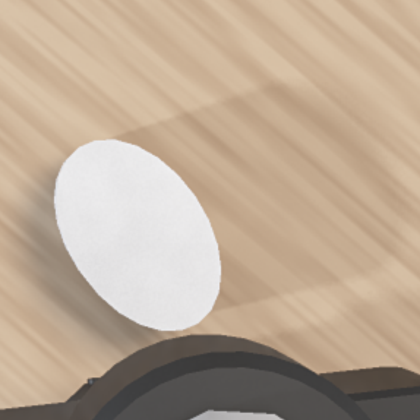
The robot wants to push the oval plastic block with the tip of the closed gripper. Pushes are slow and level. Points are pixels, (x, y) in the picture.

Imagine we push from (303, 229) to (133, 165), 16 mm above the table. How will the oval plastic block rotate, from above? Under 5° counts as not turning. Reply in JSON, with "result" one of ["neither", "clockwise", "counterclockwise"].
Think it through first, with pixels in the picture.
In the picture, it goes mostly left.
The center of mass is at (134, 233).
The push's line passes above the center of mass.
Pushing left, above the center of mass, turns it counterclockwise.
Answer: {"result": "counterclockwise"}
